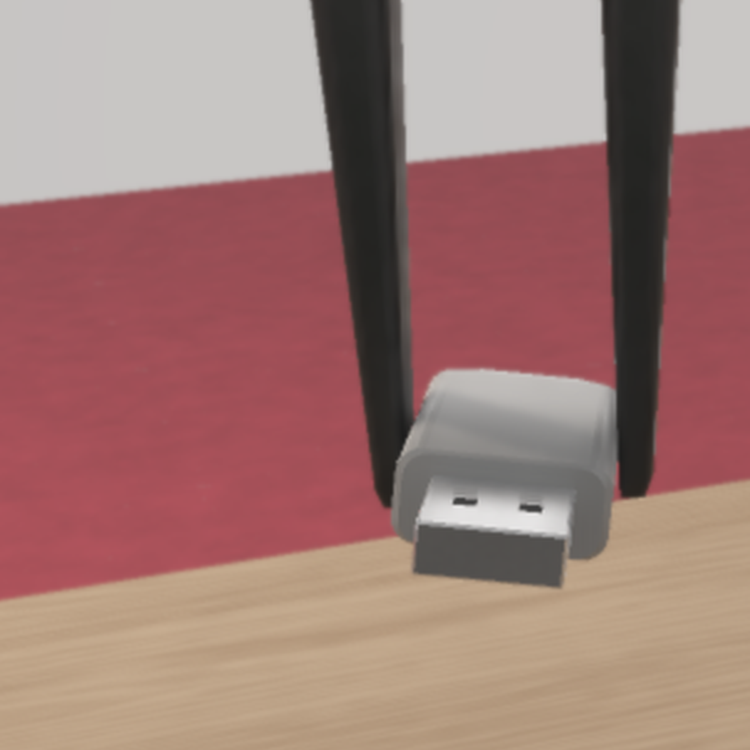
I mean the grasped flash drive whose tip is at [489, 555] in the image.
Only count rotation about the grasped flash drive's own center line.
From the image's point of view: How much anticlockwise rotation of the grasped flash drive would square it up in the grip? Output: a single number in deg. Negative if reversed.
9
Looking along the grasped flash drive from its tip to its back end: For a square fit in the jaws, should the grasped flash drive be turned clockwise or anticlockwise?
anticlockwise
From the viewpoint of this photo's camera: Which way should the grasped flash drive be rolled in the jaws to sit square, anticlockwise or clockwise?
anticlockwise
